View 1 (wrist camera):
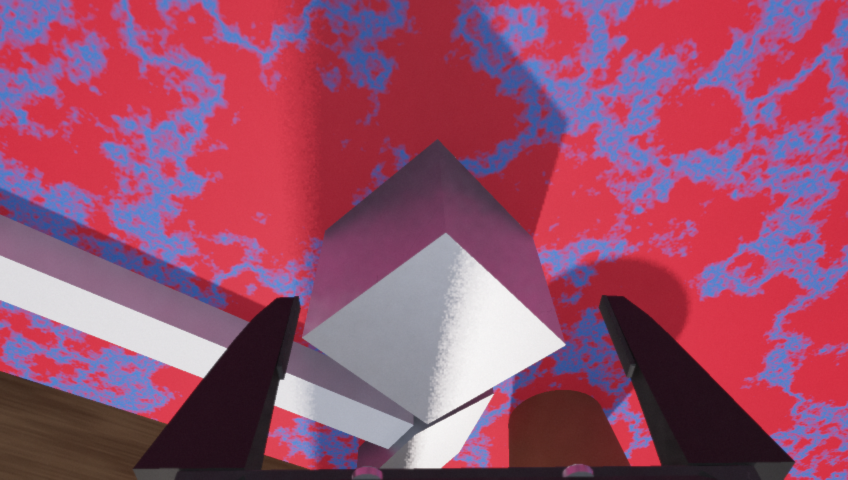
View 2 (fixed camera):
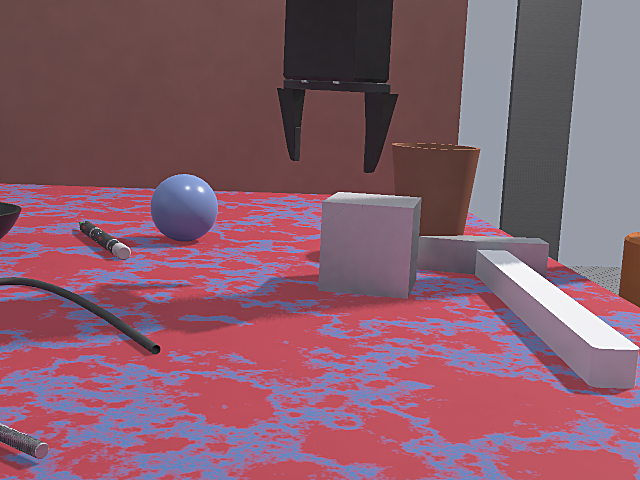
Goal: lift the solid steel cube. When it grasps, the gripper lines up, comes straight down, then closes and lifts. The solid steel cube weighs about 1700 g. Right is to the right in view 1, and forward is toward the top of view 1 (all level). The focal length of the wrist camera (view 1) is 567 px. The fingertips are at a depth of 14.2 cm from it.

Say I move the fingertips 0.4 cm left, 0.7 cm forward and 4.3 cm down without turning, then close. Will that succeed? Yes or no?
No

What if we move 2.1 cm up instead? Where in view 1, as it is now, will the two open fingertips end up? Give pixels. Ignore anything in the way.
(284, 366) and (625, 364)

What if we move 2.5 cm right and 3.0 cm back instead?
(403, 382) and (668, 380)
